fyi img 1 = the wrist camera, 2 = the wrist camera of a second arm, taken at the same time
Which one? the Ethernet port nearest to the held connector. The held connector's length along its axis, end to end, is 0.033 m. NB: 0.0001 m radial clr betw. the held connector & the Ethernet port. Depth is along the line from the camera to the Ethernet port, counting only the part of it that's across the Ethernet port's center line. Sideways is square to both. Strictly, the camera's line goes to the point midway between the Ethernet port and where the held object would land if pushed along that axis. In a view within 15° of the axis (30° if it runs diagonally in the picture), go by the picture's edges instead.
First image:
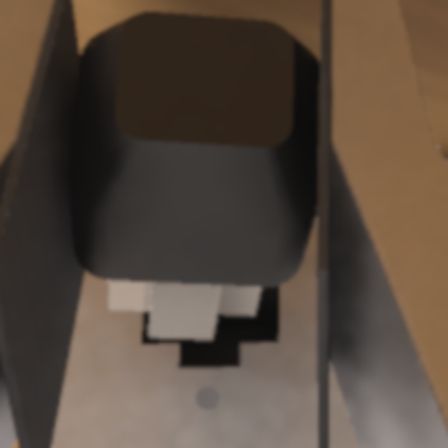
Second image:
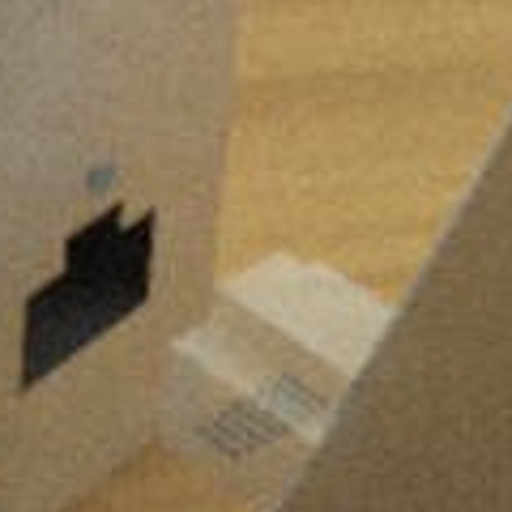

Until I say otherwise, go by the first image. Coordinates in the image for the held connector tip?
[183, 275]
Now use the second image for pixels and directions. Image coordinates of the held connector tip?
[237, 347]
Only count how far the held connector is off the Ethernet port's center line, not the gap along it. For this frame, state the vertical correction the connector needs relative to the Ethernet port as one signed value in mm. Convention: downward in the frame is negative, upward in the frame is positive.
-1.6 mm
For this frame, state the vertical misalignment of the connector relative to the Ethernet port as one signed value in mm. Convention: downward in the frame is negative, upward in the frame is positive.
+1.6 mm
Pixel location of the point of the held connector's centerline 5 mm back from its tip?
[305, 394]
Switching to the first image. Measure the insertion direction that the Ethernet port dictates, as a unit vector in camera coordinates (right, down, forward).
[-0.09, 0.45, 0.89]
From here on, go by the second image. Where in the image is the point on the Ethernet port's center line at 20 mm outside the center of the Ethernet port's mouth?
[389, 465]
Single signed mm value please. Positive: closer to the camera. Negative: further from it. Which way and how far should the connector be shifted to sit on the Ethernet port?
0.6
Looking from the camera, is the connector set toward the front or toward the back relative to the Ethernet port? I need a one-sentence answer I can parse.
It is set toward the back.
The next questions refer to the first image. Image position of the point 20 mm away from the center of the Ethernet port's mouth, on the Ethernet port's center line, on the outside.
[192, 212]
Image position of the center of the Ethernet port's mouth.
[211, 306]
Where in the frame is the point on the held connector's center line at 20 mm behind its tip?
[196, 168]
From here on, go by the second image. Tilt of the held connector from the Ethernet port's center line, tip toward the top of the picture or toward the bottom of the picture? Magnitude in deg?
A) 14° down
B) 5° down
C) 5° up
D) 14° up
C
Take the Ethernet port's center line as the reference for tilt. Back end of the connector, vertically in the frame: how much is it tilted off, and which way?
5°, down
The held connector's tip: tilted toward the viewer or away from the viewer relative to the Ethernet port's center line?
away
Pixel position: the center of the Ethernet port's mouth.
[88, 299]
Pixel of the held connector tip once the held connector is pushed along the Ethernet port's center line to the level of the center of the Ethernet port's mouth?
[106, 276]
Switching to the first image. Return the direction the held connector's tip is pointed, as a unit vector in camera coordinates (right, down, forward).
[-0.23, 0.45, 0.86]
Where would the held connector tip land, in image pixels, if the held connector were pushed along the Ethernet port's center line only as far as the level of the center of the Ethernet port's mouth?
[193, 315]
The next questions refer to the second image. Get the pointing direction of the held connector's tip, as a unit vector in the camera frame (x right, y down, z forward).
[-0.65, -0.37, 0.67]
